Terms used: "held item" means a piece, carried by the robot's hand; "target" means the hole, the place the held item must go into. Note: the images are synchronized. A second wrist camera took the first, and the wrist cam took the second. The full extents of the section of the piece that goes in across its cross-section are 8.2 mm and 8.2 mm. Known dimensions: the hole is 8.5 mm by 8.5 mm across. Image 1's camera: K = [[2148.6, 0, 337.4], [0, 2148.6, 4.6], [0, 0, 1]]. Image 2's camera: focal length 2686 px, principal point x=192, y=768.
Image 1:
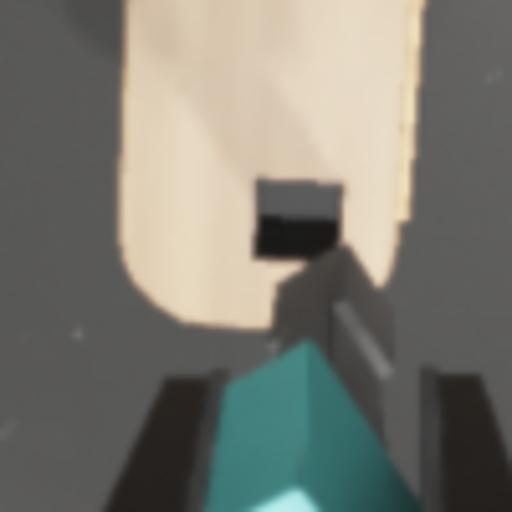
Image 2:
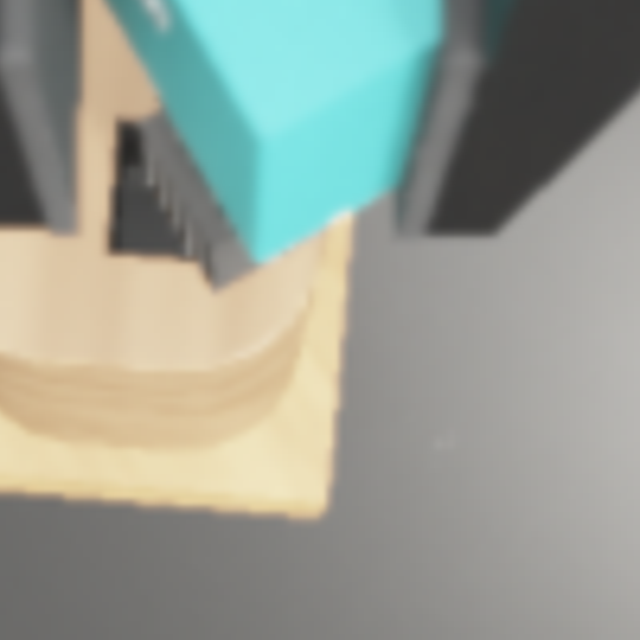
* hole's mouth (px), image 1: x=297, y=221
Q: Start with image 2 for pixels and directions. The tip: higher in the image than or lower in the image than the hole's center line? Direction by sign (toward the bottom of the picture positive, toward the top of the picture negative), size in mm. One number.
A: 3.3
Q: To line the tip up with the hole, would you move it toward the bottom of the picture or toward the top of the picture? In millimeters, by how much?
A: 3.3 mm up
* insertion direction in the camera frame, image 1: [0.01, -0.26, 0.97]
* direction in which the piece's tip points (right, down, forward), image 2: [0.01, 0.01, 1.00]
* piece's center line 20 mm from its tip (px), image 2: x=239, y=127
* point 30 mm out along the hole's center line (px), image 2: x=177, y=66
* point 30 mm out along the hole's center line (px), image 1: x=289, y=346
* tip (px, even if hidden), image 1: x=334, y=289
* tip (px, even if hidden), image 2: x=238, y=208
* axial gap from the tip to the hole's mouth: 9.9 mm
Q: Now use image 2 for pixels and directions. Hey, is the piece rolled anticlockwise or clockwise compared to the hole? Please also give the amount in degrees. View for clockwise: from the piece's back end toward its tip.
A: 35° anticlockwise
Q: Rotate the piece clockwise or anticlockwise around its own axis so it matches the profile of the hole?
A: clockwise
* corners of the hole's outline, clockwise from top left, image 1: x=257, y=179, x=342, y=184, x=337, y=263, x=253, y=259
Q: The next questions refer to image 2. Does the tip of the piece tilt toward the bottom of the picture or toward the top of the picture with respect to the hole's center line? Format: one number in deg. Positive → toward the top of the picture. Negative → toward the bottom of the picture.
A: 0
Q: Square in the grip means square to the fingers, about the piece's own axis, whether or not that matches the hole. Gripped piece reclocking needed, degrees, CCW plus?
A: -31°
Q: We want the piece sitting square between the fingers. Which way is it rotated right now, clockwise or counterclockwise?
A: Right now it's rotated counterclockwise, by 31°.
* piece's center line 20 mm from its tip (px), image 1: x=329, y=379
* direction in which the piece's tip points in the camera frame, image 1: [0.02, -0.26, 0.97]
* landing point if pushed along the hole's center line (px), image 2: x=235, y=241
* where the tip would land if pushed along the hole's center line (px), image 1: x=335, y=251
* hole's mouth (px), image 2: x=179, y=191
